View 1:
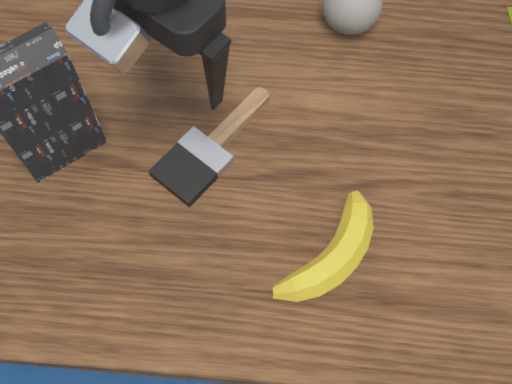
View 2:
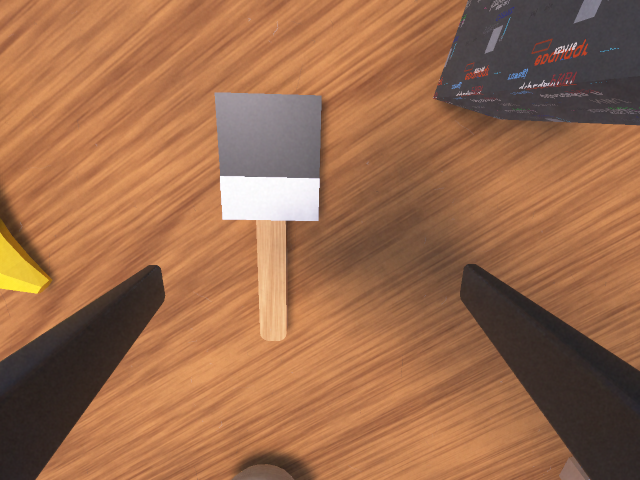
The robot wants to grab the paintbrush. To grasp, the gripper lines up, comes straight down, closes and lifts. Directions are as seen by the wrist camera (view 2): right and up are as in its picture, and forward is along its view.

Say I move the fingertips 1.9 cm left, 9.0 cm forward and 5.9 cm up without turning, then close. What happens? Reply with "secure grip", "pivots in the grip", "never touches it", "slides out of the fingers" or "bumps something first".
never touches it

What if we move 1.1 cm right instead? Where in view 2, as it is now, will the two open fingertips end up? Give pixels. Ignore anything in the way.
[198, 282] and [496, 280]

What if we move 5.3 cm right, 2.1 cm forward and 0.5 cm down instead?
[330, 289] and [579, 288]

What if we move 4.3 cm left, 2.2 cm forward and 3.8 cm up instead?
[75, 173] and [325, 173]

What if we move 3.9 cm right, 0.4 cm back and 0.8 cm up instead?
[287, 258] and [594, 257]
